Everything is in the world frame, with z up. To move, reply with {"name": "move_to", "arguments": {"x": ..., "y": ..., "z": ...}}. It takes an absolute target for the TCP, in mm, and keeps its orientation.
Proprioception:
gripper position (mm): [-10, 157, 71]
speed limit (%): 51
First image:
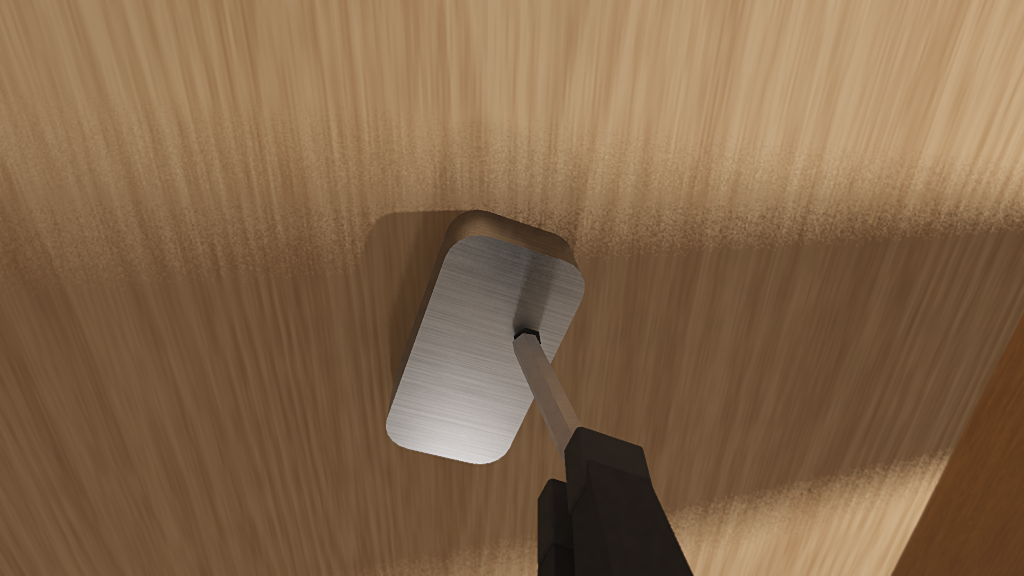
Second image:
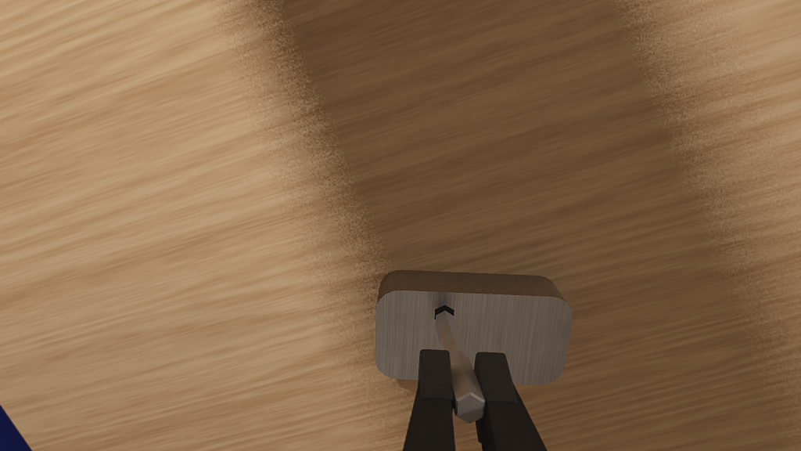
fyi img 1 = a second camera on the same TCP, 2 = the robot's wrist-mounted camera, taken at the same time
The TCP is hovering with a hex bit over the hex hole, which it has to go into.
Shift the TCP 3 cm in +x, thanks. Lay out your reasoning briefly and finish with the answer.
Now at [-10, 157, 71]
Move by [30, 0, 0]
x: -10 + 30 = 20
y: 157 + 0 = 157
z: 71 + 0 = 71
Final answer: {"name": "move_to", "arguments": {"x": 20, "y": 157, "z": 71}}
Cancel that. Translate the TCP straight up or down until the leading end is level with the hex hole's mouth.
{"name": "move_to", "arguments": {"x": -10, "y": 157, "z": 69}}
